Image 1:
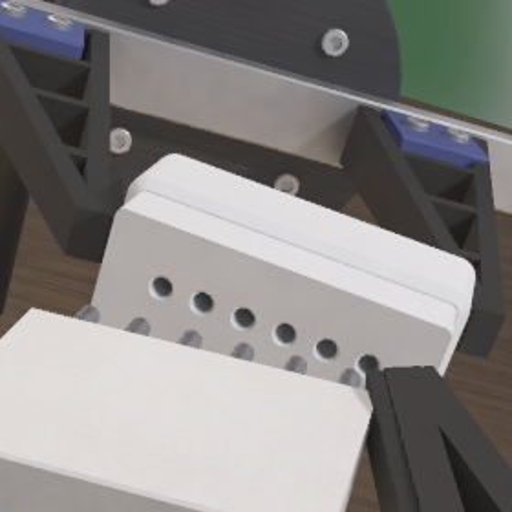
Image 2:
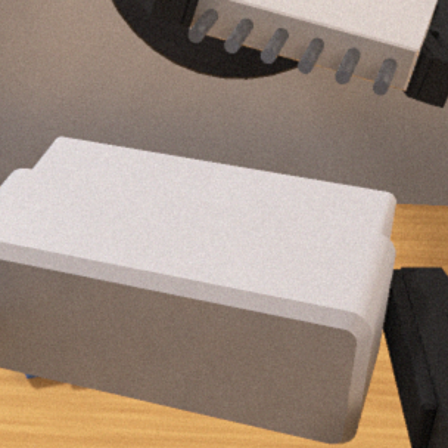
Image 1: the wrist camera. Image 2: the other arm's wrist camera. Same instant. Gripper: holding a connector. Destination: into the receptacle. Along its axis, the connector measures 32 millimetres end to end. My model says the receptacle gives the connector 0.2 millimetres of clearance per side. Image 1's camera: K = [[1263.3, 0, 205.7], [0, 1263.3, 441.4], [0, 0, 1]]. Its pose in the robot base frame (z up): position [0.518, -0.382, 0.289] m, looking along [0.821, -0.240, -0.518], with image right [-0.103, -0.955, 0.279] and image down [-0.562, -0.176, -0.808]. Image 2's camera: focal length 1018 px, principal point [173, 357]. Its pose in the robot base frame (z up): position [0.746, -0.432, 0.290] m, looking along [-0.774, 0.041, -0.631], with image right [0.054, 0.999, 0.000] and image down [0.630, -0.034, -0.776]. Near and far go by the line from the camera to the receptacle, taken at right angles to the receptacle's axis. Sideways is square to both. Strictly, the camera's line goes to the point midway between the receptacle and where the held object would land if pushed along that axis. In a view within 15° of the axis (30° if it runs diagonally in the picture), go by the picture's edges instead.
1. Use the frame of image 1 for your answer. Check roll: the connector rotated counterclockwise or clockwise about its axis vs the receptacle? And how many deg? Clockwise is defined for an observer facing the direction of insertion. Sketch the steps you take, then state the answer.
Across its leading end, its midline runs from [83, 313] to [357, 380]
Matched to the receptacle, that would run from [86, 295] to [352, 397]
So it's rolled about 8° counterclockwise
So: 8° counterclockwise

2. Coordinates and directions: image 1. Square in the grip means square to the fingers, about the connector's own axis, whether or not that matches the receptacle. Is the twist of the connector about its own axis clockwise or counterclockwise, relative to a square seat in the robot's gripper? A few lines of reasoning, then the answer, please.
Across its leading end, its midline runs from [83, 313] to [357, 380]
Square in the fingers, that would run from [82, 335] to [360, 356]
So it's rolled about 10° clockwise
So: clockwise

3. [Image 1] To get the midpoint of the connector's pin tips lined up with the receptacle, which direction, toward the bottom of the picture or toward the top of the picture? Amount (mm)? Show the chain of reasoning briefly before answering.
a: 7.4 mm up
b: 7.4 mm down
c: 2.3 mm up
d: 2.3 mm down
Leading end at [218, 346], receptacle at [263, 326]
Gap along the axis ≈ 26.7 mm
Pushed straight in, it lands at [272, 265]
Its miss has a component of 62.1 px toward the top of the picture
Scale that way ≈ 8.44 px/mm
Offset = 62.1 / 8.44 = 7.4 mm
So: b

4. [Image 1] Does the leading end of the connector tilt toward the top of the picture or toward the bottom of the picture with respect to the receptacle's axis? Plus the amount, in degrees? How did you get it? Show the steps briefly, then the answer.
Leading end at [218, 346]
30 mm back along its center line: [117, 505]
If it were straight, that would be at [123, 486]
The difference has a component of 20.1 px toward the bottom of the picture
At about 12.23 px/mm, that's 20.1 / 12.23 = 1.6 mm
Its tail end leans asin(1.6 / 30) = 3° that way, so its leading end points toward the top of the picture
So: 3° up

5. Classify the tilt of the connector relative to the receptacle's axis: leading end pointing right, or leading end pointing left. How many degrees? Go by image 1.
1° right

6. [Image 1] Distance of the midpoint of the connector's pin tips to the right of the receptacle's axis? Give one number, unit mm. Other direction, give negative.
0.8
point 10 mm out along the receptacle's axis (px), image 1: [245, 357]
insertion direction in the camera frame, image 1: [0.24, -0.41, 0.88]
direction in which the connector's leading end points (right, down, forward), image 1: [0.25, -0.45, 0.85]
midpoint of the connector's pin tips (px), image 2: [286, 61]
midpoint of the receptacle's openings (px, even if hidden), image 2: [217, 218]
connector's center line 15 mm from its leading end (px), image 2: [311, 20]
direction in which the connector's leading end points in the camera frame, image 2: [-0.32, 0.60, -0.73]
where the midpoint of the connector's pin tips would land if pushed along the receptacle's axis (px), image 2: [230, 166]
